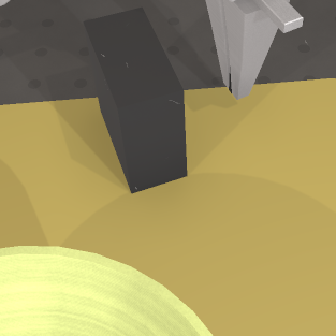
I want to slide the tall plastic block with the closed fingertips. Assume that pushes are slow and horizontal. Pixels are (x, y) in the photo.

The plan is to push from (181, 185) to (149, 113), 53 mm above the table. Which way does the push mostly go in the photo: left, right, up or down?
up

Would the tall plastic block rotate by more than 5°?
No
